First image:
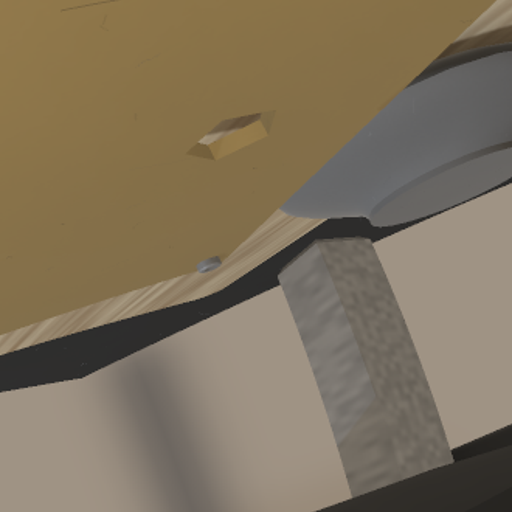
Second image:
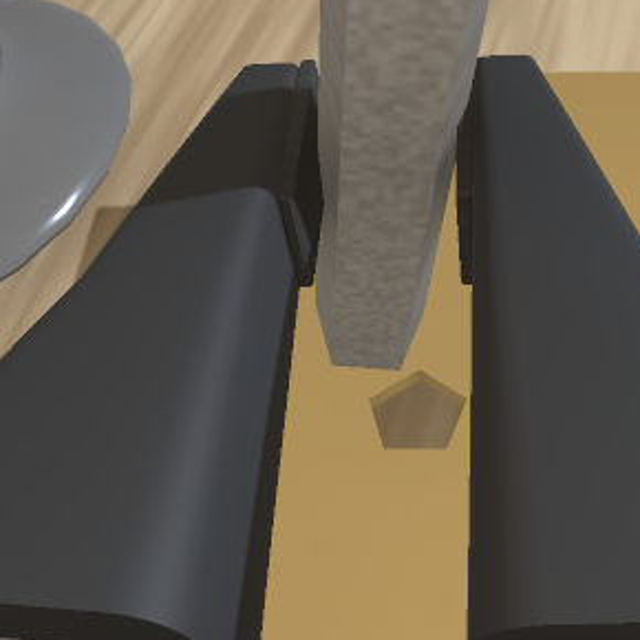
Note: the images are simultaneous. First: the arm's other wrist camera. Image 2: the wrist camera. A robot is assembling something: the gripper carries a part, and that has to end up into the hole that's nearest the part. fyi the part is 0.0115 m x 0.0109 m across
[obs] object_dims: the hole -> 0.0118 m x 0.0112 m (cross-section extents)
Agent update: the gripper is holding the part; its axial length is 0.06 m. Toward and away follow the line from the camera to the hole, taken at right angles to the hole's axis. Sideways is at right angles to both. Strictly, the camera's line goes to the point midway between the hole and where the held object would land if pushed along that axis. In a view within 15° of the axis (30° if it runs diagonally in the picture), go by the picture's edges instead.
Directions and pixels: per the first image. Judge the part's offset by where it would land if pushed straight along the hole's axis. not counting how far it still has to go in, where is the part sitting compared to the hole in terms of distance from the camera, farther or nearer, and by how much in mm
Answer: farther, 2 mm
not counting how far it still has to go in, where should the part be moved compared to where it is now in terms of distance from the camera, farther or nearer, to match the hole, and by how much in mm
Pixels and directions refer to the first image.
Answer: nearer, 2 mm
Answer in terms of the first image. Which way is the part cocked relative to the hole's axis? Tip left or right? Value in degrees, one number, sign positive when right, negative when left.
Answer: 1
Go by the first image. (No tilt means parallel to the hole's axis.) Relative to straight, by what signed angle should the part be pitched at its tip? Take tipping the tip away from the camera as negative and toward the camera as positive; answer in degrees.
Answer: +15°
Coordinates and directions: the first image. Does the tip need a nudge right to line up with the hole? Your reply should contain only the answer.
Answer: no
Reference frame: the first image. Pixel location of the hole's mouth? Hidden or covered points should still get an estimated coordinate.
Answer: (233, 136)
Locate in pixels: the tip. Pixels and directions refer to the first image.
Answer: (323, 257)
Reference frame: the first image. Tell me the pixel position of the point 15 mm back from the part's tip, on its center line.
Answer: (371, 380)
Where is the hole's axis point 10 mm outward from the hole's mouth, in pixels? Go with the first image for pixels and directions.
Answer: (272, 213)
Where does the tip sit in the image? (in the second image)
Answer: (368, 328)
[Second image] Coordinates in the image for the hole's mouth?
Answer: (417, 412)
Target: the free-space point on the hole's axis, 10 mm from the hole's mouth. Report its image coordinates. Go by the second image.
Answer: (410, 364)
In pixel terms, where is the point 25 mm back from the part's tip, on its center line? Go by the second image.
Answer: (381, 205)
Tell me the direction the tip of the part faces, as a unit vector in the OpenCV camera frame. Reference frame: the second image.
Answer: [-0.09, 0.47, 0.88]
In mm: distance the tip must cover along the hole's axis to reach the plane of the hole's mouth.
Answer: 16 mm
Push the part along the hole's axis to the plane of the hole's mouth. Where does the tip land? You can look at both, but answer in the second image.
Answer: (383, 410)
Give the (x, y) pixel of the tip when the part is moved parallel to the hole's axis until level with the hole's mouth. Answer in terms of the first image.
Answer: (261, 131)
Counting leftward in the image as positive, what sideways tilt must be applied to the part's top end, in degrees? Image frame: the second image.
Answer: 7°
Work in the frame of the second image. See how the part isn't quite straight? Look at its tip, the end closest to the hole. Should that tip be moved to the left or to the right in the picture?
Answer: Right
